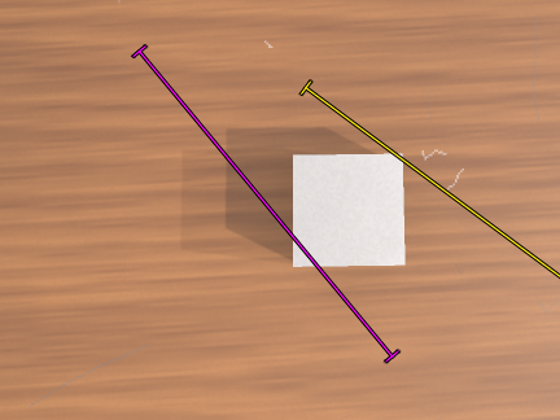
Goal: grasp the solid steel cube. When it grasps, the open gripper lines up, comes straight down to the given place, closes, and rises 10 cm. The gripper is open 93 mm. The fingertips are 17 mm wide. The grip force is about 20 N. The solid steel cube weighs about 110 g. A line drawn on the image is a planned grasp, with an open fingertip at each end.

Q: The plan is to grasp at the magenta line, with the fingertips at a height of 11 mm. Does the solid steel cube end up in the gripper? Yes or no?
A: No
